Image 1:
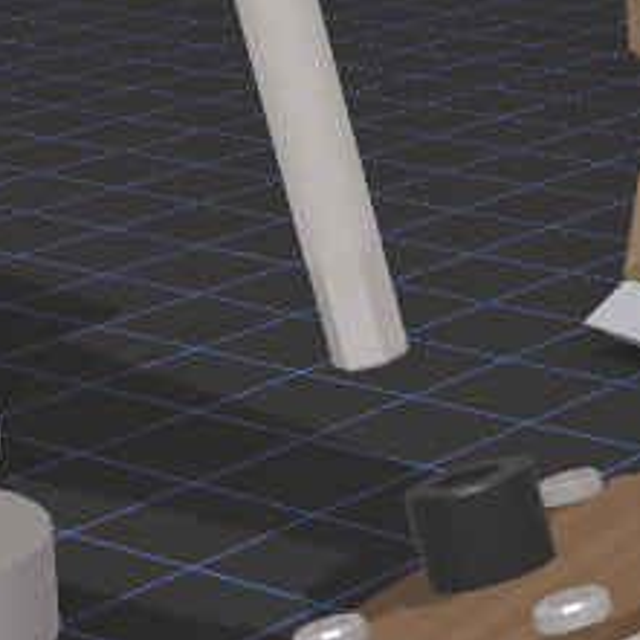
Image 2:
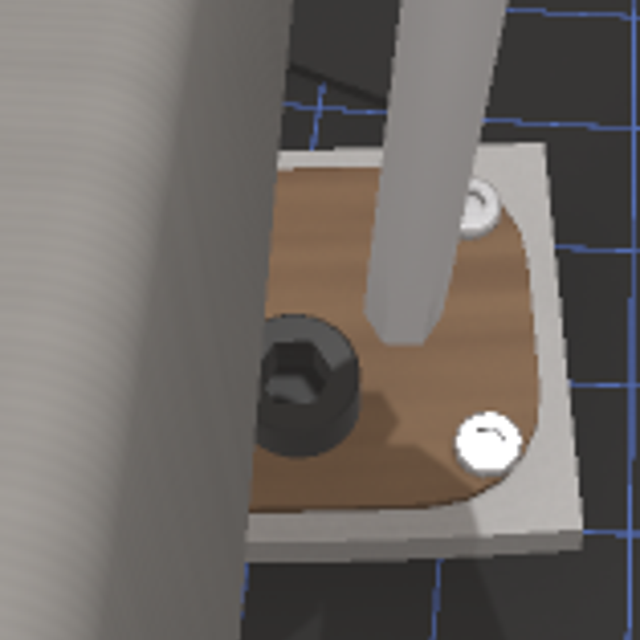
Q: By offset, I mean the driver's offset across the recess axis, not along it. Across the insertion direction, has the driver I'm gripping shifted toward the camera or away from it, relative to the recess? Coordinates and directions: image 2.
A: It has shifted away from the camera.

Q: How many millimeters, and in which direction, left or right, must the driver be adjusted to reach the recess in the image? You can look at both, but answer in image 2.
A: 10 mm, left

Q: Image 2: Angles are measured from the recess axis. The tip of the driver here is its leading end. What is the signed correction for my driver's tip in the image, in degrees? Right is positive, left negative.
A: 3°

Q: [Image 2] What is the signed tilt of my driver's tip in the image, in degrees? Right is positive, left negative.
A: -3°

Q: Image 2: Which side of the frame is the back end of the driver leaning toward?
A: Right

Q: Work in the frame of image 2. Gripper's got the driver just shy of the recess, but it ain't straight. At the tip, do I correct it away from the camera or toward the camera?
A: Away
